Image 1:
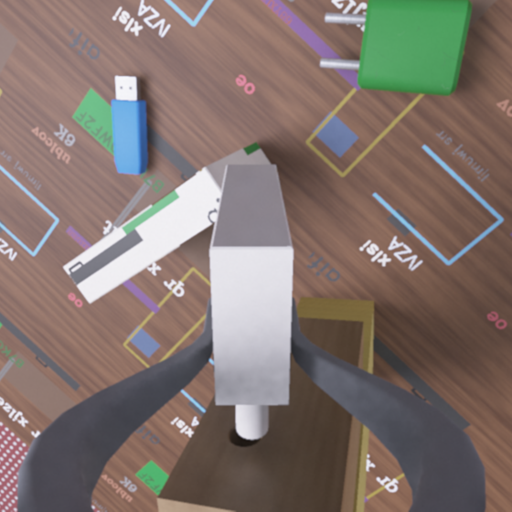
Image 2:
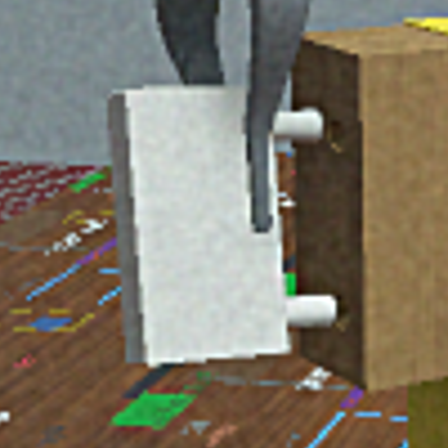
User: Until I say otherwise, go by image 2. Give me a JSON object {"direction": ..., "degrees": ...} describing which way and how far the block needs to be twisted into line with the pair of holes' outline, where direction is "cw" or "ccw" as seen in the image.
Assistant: {"direction": "cw", "degrees": 15.2}
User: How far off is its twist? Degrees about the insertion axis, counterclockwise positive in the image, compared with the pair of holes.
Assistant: +15.2
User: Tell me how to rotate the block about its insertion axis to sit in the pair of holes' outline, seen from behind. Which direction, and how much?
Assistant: Clockwise, 15.2 degrees
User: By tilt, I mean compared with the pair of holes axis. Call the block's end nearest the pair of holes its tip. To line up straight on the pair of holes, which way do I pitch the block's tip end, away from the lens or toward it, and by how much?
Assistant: Away from the lens, 3.1°
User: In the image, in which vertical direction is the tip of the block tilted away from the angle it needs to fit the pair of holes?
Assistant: Down
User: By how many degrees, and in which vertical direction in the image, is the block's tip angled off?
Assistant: 4.3° down
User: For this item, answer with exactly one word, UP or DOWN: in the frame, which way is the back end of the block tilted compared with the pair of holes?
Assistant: UP
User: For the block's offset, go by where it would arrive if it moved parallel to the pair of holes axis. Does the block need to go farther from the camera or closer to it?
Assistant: Farther from the camera, by 4 mm.
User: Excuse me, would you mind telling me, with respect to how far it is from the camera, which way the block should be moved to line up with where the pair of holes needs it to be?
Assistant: Farther from the camera
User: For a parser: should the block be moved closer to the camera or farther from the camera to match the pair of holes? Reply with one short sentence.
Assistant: It should be moved farther from the camera.
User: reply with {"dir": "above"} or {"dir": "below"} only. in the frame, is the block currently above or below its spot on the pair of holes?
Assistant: {"dir": "above"}
